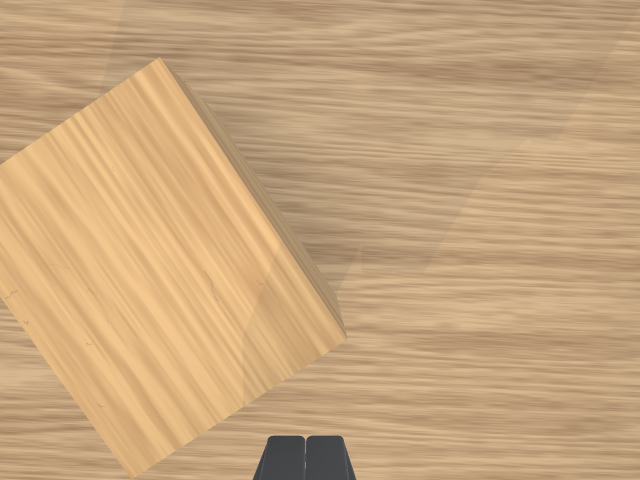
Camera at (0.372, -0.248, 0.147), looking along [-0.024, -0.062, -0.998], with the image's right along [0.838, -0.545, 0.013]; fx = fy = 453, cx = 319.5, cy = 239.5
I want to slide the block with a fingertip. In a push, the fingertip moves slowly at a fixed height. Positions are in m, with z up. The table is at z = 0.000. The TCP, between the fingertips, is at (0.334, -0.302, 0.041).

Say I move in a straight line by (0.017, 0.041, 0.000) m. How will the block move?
It slides, and turns counterclockwise by about 20° (seen from above).

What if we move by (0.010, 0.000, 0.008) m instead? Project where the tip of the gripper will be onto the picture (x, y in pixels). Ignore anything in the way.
(342, 476)

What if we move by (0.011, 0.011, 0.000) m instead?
(320, 418)
